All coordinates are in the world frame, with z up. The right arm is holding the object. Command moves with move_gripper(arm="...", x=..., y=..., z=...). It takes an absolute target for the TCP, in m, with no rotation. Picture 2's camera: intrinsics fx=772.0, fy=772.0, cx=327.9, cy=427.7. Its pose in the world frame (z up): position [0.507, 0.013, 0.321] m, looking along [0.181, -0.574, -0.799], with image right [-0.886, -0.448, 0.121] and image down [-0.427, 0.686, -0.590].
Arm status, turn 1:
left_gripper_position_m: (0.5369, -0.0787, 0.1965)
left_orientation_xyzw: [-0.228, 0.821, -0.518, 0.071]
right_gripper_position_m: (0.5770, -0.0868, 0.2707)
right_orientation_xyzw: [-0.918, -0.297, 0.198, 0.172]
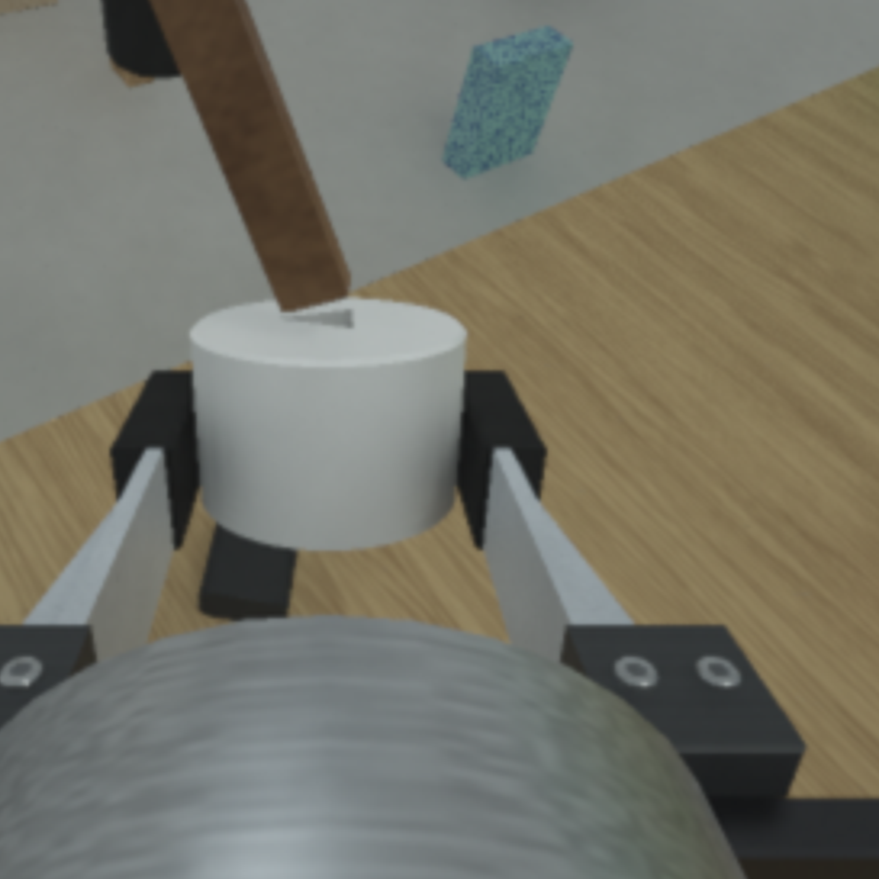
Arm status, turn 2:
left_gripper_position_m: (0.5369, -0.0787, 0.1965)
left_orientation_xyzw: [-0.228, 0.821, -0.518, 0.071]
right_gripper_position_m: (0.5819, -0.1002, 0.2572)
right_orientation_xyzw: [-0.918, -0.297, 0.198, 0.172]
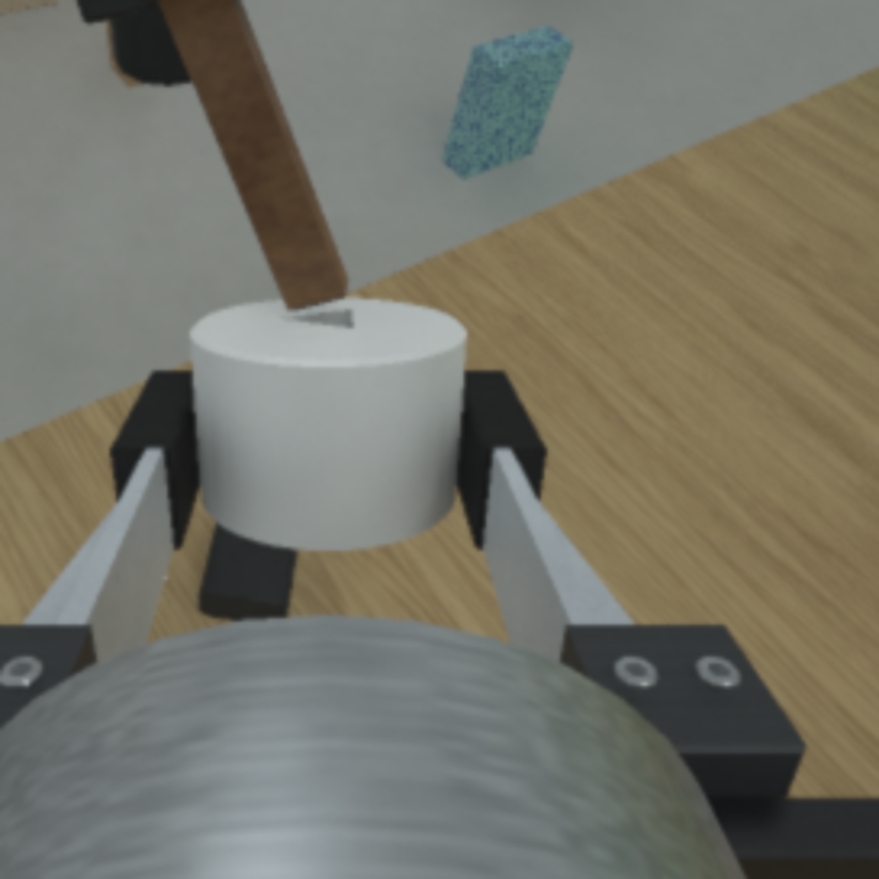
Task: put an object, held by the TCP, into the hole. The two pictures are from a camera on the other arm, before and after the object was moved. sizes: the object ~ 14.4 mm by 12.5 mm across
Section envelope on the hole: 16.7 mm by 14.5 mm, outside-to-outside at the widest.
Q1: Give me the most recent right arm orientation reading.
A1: [-0.918, -0.297, 0.198, 0.172]
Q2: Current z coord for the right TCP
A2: 0.2572 m
